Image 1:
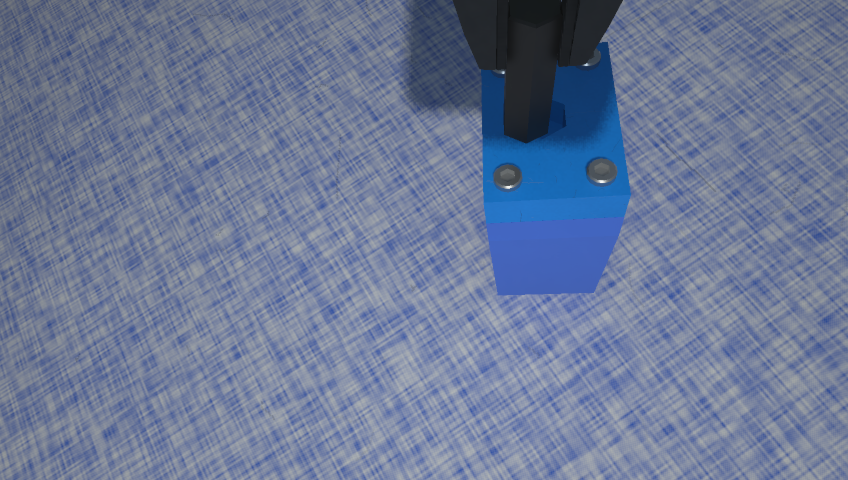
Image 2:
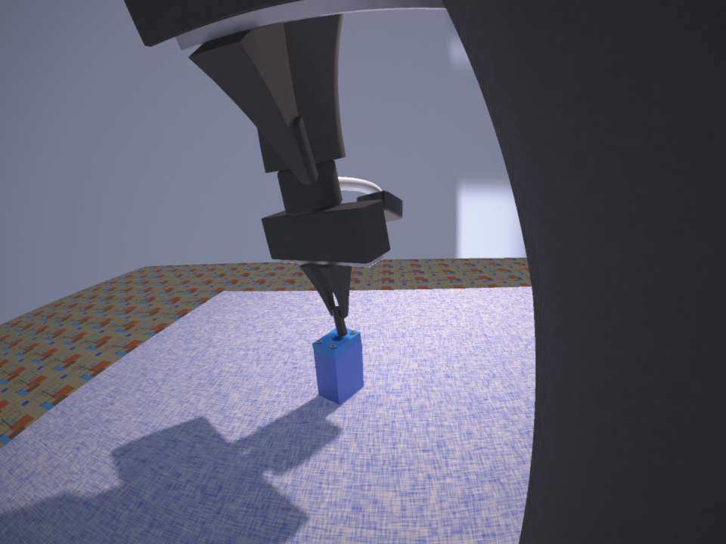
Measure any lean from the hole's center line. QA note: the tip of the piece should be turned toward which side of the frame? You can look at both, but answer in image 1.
Right

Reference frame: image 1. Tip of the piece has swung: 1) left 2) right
1

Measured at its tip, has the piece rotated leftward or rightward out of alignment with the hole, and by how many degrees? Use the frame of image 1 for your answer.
Leftward, 3°

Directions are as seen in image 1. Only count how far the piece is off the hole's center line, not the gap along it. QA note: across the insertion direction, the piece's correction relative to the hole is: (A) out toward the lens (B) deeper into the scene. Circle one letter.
B

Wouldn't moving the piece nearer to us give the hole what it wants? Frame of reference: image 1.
No

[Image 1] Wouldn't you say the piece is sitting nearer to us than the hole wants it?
Yes

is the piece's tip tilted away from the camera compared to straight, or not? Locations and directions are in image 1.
no

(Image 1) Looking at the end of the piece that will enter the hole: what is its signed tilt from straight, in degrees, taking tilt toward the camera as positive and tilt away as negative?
3°

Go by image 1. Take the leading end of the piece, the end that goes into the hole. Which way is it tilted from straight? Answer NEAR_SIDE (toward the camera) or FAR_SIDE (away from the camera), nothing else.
NEAR_SIDE

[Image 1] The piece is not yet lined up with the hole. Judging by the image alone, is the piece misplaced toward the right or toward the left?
Toward the left

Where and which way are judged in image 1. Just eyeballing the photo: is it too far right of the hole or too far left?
It's too far left.

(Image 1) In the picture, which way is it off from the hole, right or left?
left
